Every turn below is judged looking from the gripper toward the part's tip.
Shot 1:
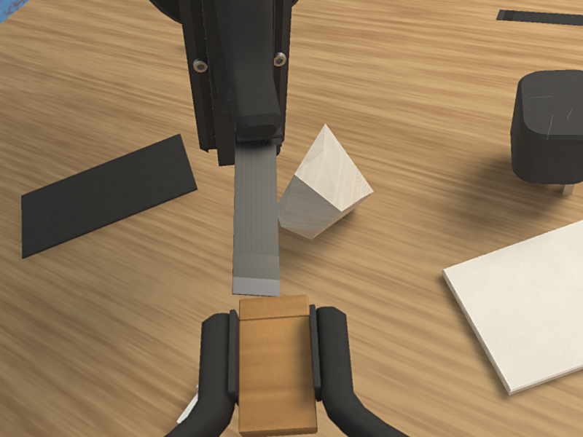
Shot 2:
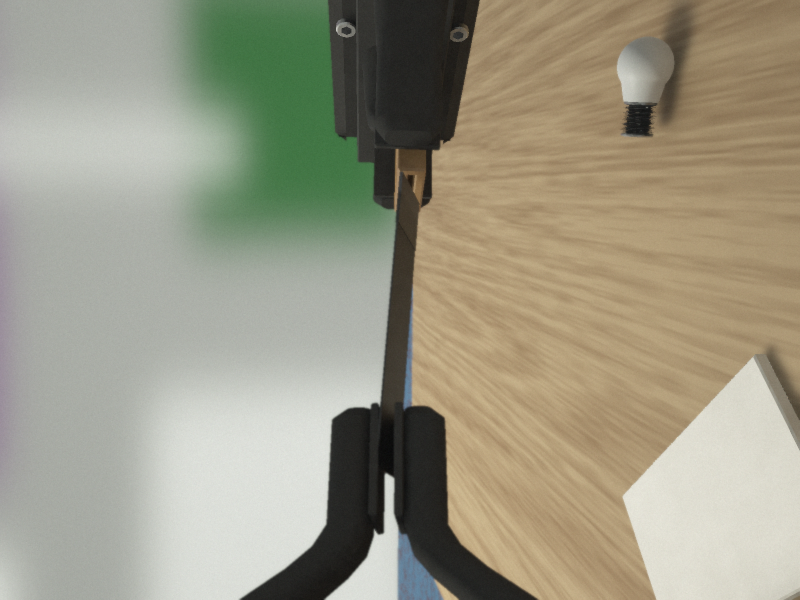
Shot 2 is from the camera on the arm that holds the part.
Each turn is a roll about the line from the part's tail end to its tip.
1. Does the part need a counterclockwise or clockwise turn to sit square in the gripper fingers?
Clockwise
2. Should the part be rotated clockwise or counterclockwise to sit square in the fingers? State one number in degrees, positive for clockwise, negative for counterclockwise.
12
